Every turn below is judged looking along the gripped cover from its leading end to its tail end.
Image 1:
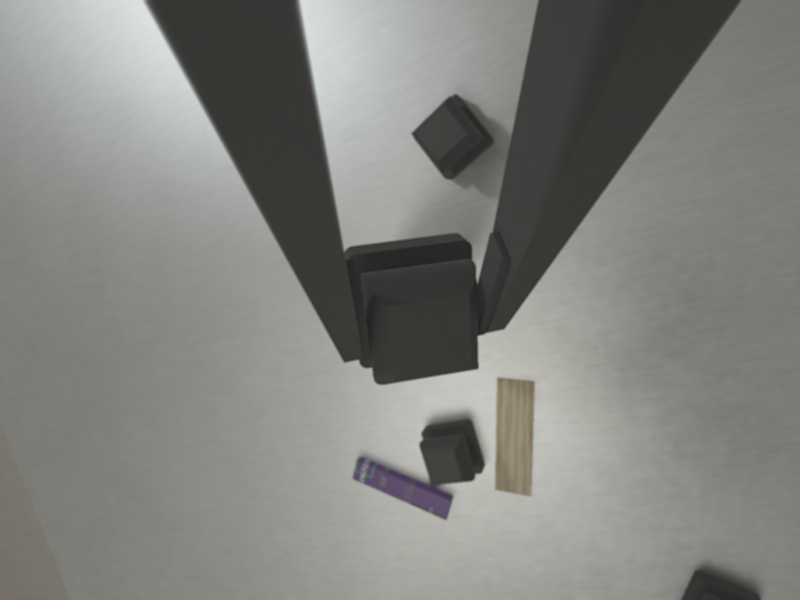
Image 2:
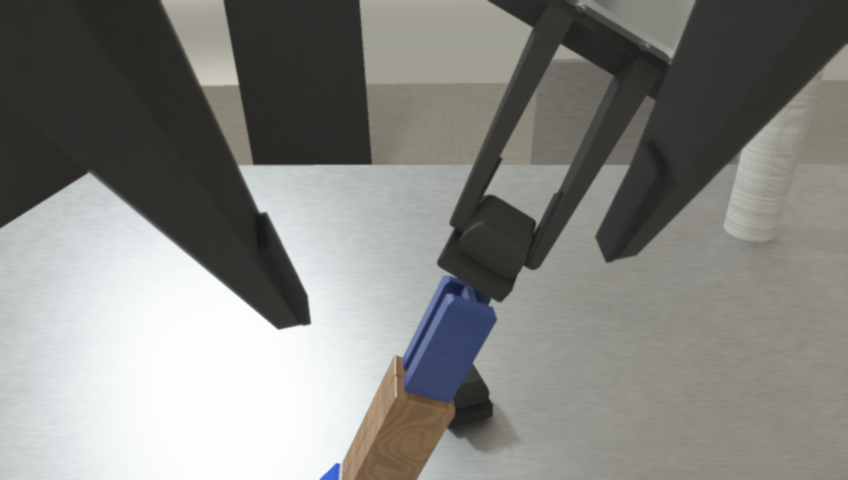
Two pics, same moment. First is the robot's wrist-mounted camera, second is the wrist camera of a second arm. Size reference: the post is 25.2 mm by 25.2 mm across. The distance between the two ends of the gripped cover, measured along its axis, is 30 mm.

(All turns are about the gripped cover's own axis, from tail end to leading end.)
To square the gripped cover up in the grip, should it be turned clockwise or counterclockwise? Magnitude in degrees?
Clockwise, 3°
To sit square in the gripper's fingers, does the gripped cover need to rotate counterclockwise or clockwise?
Clockwise
